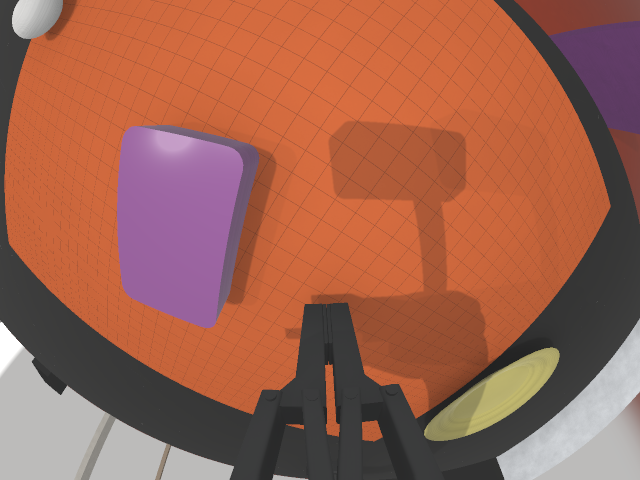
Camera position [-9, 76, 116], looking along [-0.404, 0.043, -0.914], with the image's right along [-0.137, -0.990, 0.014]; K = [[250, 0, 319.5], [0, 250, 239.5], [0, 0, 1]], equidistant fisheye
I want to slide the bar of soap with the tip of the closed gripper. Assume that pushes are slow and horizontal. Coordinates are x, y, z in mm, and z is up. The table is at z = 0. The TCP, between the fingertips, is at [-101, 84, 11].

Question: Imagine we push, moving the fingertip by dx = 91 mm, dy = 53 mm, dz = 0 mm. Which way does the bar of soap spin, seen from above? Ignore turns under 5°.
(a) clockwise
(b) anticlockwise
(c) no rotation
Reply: b
